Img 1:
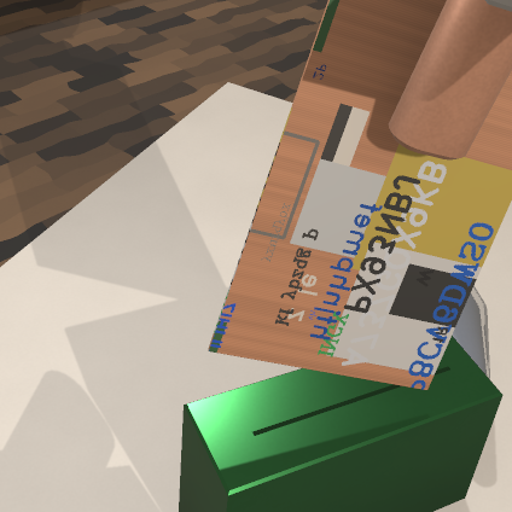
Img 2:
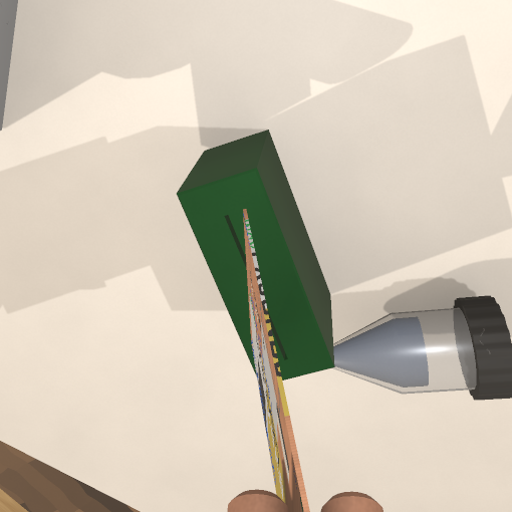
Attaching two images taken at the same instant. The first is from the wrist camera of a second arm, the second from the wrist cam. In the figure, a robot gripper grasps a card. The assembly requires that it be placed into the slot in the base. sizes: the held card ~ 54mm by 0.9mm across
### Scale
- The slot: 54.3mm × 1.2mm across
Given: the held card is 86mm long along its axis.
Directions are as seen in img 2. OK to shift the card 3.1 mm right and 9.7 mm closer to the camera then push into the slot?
No. That move goes the wrong way. Swing the card's tail end 17 degrees left and 12 degrees closer to the camera, pivoting on its tip. Roll it 18 degrees counterclockwise, as seen from its tail end. Move the card 3.1 mm right and 9.7 mm farther from the camera. Then push it straight in.
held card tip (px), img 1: (322, 371)
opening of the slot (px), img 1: (357, 399)
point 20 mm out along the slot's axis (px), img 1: (370, 339)
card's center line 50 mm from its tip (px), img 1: (401, 171)
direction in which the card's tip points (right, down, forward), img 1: [-0.33, 0.90, 0.30]
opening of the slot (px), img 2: (257, 290)
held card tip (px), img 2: (248, 281)
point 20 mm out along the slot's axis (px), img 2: (250, 330)
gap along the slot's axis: 11.2 mm
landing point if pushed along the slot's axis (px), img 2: (253, 261)
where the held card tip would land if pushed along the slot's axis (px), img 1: (316, 404)
